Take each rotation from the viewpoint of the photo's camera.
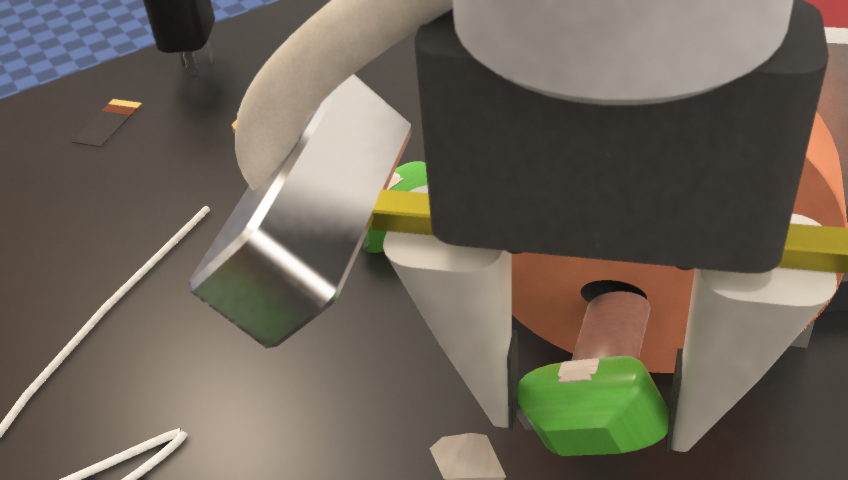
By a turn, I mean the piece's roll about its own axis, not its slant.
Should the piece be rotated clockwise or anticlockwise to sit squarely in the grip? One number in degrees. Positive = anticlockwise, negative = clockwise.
-25
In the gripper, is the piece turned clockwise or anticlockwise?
anticlockwise
